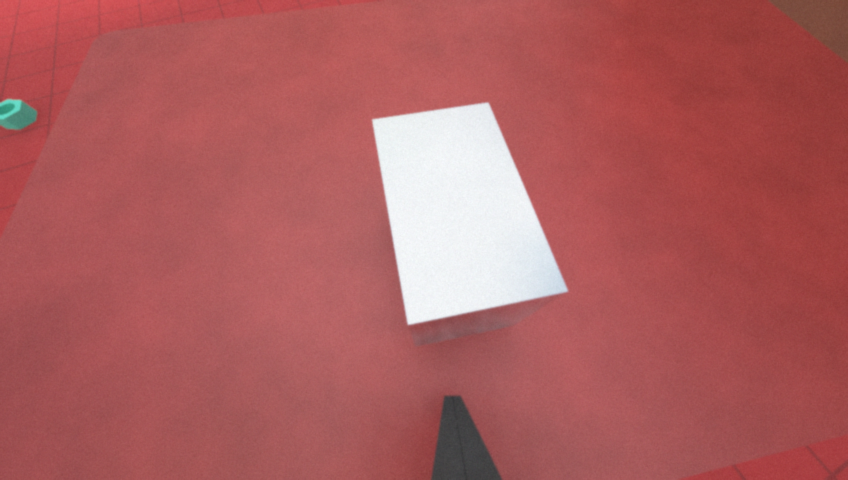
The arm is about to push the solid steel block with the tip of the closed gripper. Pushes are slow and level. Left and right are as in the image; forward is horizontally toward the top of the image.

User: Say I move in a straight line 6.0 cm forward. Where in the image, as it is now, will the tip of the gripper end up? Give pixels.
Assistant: (447, 274)

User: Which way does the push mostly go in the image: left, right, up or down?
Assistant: up

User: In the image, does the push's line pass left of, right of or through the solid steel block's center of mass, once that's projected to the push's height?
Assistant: Through it

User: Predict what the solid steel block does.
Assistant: It slides along with almost no turn.
